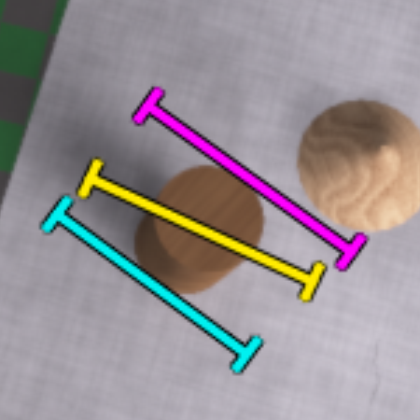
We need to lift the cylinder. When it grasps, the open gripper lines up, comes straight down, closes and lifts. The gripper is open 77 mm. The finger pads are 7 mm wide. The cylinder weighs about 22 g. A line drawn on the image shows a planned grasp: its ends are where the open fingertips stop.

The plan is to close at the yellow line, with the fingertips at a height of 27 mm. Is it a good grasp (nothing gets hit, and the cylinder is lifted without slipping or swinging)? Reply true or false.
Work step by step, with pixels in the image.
Open fingertips: (90, 178) and (312, 281)
Way in: clear.
The fingers overlap it by 14 mm from their tips.
Width at the pads: 33 mm
Once gripped, the pads press on it head-on.
Weight: about 22 g
Center of mass: (195, 232), 0 mm horizontally from the middle of where it's gripped
The pads can hold that.
Answer: true
